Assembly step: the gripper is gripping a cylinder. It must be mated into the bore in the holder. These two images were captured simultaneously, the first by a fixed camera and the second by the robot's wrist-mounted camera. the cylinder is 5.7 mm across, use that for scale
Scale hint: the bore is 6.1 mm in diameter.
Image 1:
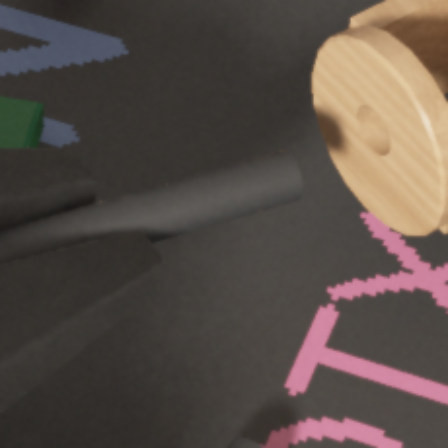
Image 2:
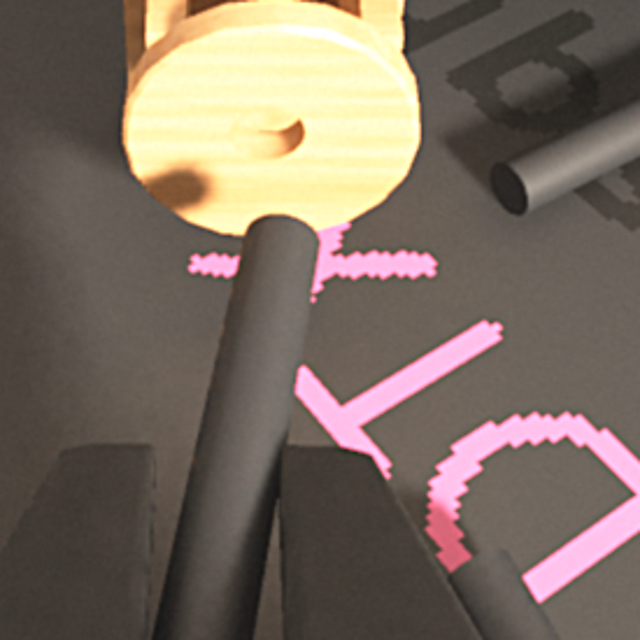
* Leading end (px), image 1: [290, 175]
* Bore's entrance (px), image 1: [373, 130]
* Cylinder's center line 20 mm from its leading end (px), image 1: [120, 224]
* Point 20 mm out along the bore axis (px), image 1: [222, 206]
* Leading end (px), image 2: [282, 240]
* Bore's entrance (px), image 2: [267, 133]
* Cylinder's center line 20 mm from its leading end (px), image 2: [237, 466]
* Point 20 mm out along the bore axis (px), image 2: [272, 337]
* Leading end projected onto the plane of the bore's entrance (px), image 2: [278, 126]
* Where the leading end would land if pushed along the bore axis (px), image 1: [379, 130]
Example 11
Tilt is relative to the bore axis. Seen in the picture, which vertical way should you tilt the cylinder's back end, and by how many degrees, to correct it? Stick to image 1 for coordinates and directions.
Down, 10°
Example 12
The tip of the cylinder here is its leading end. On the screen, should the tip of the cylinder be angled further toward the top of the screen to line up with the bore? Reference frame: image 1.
Yes
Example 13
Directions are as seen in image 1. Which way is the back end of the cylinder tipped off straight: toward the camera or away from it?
The back end is tipped away from the camera.
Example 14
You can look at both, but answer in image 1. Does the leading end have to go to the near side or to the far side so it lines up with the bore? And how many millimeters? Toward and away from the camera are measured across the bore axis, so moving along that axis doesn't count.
1.1 mm to the far side
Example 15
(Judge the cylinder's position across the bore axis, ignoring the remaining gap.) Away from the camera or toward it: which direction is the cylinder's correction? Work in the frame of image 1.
Away from the camera.
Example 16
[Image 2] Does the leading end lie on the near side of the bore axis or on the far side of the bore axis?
Near side
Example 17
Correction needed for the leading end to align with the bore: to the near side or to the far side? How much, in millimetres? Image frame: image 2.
0.7 mm to the far side
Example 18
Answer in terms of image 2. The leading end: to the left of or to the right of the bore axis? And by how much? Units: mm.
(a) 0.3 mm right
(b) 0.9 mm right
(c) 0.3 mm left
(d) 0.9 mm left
b
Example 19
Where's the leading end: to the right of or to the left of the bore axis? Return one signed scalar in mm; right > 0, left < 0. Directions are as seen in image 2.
0.9
